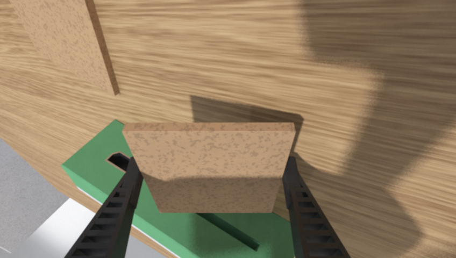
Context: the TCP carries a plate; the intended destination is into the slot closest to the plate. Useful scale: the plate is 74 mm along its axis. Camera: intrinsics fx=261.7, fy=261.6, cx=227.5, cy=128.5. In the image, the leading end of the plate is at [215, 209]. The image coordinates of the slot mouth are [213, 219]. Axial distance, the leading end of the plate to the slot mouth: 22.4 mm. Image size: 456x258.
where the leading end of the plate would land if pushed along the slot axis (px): [212, 221]

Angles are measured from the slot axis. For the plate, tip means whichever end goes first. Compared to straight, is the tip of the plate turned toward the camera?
Yes

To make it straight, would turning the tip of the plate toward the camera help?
No
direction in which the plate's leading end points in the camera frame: [0.00, 0.66, 0.75]

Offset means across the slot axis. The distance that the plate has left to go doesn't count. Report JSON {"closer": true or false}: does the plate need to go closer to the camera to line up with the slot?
{"closer": false}

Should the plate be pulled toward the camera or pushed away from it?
pushed
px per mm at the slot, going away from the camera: 1.5

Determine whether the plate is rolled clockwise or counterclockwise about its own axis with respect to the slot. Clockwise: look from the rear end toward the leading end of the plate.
counterclockwise

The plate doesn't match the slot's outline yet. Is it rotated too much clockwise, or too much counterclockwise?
It's rotated too much counterclockwise.
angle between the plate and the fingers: 90°
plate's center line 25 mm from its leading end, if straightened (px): [220, 191]
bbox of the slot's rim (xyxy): [170, 190, 260, 251]

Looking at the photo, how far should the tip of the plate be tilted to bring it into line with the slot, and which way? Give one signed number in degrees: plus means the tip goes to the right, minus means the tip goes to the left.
-8°

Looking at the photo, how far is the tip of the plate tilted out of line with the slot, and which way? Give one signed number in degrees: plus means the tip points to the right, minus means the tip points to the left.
8°
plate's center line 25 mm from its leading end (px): [214, 188]
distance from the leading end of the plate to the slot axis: 1.4 mm
